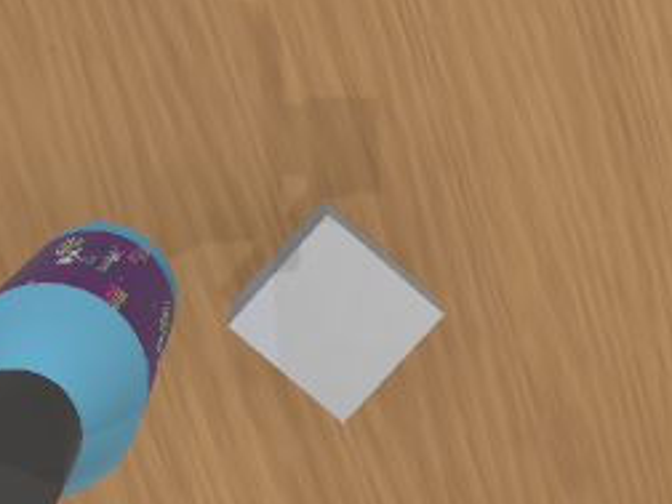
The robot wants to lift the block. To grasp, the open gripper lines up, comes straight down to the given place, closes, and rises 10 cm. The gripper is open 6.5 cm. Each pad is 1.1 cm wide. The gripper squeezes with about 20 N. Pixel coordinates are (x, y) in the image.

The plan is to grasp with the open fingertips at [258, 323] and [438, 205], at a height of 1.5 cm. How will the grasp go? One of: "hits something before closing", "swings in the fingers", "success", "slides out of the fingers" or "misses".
hits something before closing
